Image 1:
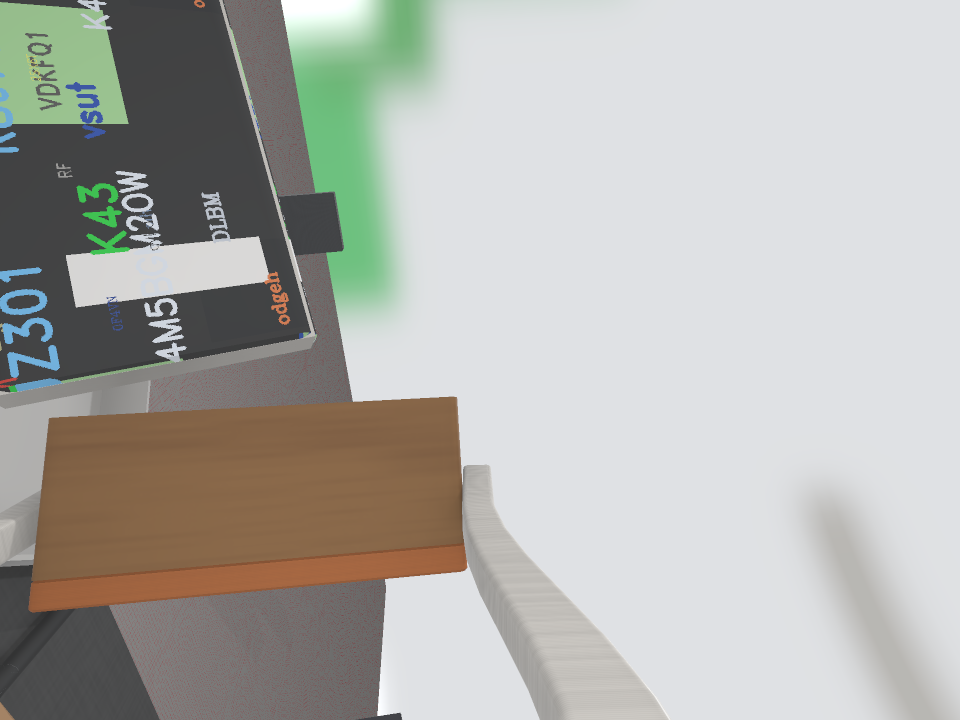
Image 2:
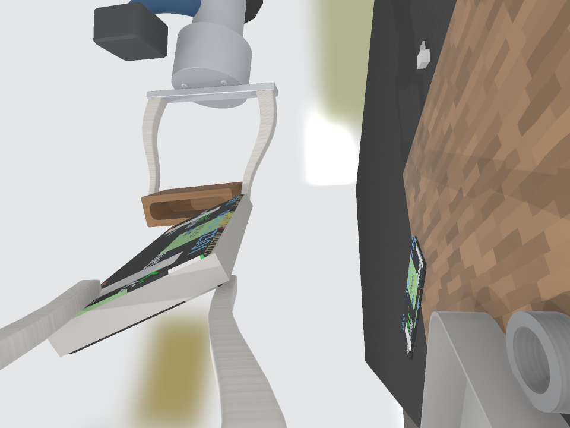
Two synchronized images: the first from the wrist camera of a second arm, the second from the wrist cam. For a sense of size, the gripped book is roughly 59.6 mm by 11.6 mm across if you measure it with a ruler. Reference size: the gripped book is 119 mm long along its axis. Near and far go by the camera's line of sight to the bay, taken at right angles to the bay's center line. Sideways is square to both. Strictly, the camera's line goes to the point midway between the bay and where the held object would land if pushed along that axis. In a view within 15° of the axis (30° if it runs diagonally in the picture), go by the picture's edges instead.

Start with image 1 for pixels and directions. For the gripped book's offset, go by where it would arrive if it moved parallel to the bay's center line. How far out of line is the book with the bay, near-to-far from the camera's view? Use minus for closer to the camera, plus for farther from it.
+12.6 mm
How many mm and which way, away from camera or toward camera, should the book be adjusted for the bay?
12.6 mm toward the camera.
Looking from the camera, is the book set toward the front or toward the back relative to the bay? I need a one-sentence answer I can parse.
It is set toward the back.
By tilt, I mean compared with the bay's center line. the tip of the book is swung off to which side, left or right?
right
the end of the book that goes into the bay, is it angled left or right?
right
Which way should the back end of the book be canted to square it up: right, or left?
It should be canted right.
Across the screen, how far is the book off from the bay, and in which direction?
19.2 mm to the left
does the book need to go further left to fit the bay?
no
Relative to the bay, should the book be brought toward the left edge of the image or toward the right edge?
It should be brought toward the right edge.
